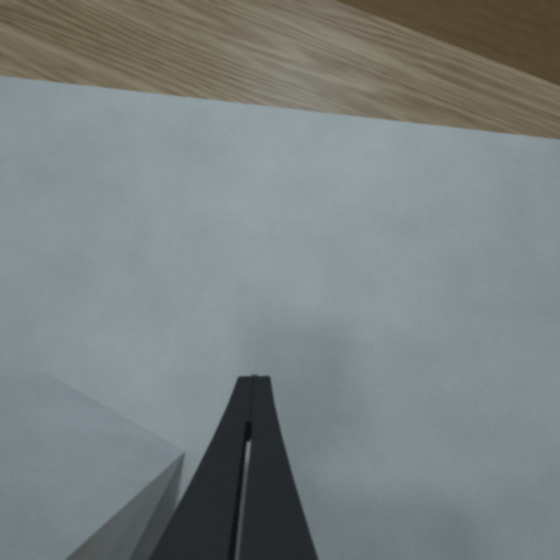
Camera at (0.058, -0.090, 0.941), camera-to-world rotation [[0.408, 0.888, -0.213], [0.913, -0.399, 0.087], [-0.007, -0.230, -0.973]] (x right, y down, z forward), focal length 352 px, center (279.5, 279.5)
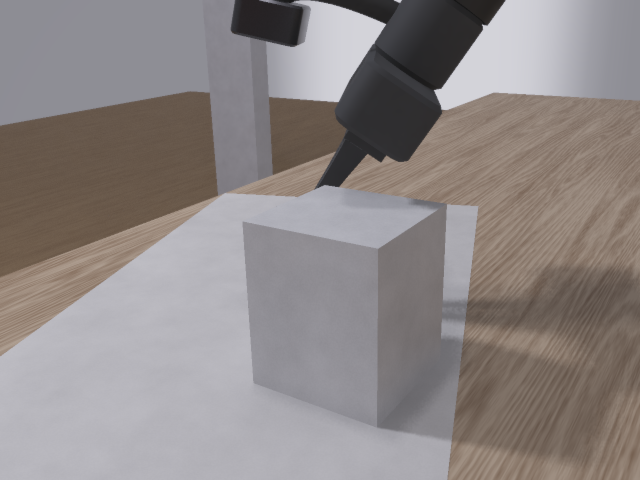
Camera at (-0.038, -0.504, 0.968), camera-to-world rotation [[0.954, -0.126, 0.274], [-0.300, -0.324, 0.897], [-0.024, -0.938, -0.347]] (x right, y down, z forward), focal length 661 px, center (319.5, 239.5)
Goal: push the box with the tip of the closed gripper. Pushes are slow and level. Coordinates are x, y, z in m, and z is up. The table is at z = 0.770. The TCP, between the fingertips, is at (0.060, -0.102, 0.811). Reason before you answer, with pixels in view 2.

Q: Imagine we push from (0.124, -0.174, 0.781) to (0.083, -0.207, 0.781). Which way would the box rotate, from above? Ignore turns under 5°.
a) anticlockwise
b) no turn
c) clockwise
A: Center of mass: (348, 295)
Path: (417, 318) to (376, 356)
Looking along the push, its line passes 0.015 m left of the center of mass.
Pushing on the left turns it clockwise.
Answer: c
